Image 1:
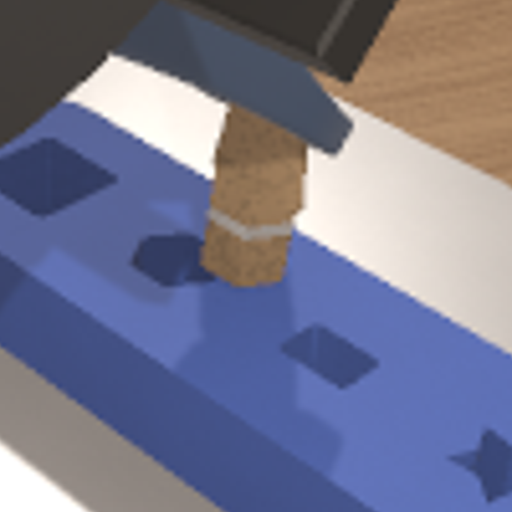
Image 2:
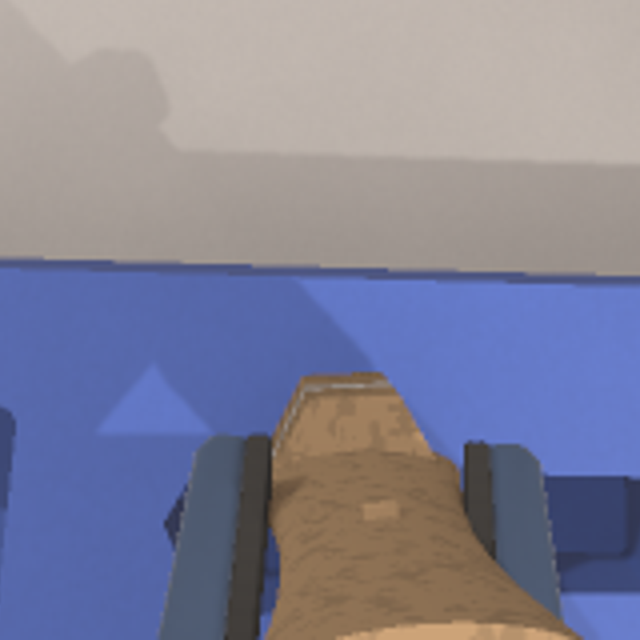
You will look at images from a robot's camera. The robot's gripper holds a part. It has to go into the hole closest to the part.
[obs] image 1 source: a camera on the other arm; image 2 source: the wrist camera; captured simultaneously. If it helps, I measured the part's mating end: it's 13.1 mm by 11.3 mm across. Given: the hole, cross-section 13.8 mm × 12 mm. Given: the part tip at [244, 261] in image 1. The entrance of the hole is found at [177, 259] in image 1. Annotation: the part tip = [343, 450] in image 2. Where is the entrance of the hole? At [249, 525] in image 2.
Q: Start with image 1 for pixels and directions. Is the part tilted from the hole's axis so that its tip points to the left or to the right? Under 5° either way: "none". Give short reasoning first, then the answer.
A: Tip at [244, 261]
20 mm back along its center line: [264, 140]
If it were straight, that would be at [258, 138]
The difference has a component of 6.6 px to the right
At about 7.61 px/mm, that's 6.6 / 7.61 = 0.9 mm
Its rear end leans asin(0.9 / 20) = 3° that way, so its tip points to the left
Final answer: none

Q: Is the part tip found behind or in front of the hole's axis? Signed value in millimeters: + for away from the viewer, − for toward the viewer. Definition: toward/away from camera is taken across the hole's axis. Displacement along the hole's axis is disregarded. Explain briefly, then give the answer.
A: Tip at [244, 261], hole at [177, 259]
Gap along the axis ≈ 1.1 mm
Pushed straight in, it lands at [243, 267]
Its miss has a component of 1.4 px toward the viewer
Scale that way ≈ 4.22 px/mm
Offset = 1.4 / 4.22 = 0.3 mm
Final answer: -0.3

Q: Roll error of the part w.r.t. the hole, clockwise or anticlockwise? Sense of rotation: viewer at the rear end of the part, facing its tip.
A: anticlockwise

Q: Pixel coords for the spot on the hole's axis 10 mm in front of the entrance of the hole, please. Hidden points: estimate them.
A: [182, 199]

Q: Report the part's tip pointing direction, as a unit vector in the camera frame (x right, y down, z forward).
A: [-0.12, 0.82, 0.56]

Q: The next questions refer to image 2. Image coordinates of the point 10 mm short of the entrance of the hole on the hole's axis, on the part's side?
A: [243, 558]

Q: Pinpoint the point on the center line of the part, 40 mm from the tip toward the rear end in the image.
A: [389, 575]

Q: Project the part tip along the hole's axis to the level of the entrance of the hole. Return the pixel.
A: [342, 447]

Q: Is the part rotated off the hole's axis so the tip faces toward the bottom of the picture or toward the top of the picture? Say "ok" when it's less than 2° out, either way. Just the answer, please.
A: ok

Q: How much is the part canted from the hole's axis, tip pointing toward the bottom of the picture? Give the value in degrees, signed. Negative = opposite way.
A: +1

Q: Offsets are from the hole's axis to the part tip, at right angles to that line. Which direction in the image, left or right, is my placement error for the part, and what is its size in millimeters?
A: Right, 7.5 mm

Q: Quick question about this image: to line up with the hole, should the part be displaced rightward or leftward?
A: It should be displaced leftward.
